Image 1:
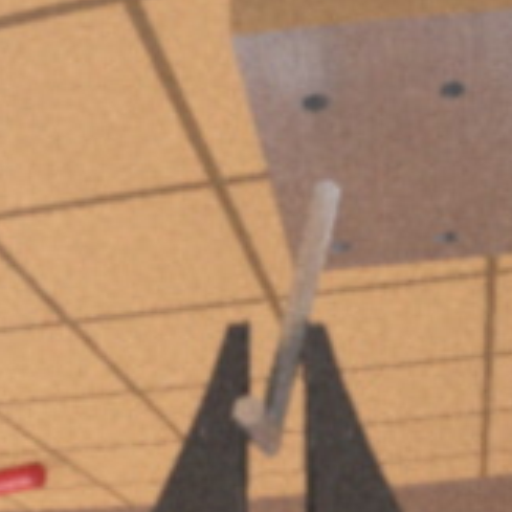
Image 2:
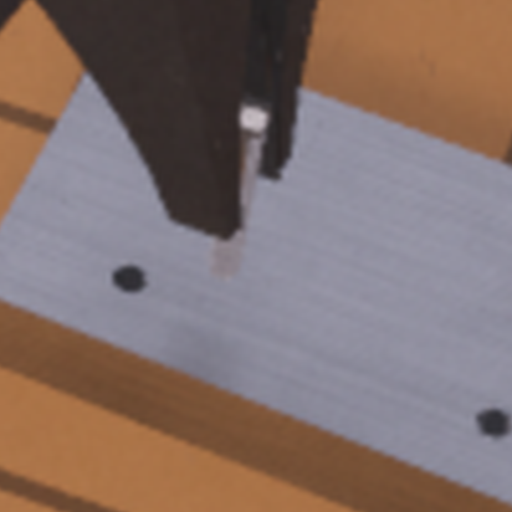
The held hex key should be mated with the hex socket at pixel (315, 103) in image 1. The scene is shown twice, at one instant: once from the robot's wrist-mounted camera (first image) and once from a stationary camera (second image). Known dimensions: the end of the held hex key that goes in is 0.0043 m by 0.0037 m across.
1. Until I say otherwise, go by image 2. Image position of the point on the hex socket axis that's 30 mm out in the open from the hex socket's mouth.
[160, 127]
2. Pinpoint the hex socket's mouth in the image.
[129, 278]
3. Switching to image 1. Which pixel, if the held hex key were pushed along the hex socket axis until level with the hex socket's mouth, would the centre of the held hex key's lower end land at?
[325, 142]
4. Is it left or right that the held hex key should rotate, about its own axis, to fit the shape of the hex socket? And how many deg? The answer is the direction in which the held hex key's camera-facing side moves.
Can't tell exactly from this view: somewhere between 13.0° left and 22.0° right. A closer look or another angle would help.
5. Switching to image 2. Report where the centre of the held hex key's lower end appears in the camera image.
[223, 265]
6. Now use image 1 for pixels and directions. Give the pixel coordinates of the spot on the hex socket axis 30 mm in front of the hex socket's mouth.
[326, 271]
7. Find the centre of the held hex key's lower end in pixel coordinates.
[328, 186]
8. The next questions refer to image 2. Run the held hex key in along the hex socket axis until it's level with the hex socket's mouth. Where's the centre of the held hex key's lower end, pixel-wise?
[213, 308]
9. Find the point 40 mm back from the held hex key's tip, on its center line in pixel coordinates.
[246, 128]
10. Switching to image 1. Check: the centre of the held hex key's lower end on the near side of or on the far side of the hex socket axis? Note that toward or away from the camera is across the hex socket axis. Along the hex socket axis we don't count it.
far side
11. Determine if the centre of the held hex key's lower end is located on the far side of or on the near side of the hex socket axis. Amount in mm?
far side, 11.0 mm
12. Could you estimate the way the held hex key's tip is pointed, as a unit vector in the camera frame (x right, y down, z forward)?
[0.23, -0.90, 0.37]
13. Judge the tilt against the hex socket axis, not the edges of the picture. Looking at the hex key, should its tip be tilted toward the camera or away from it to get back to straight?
away
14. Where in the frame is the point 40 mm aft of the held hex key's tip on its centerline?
[272, 419]
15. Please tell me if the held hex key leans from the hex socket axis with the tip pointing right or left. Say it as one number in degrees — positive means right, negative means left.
15.1
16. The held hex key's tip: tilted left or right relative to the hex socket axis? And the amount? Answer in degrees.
right, 15.1°
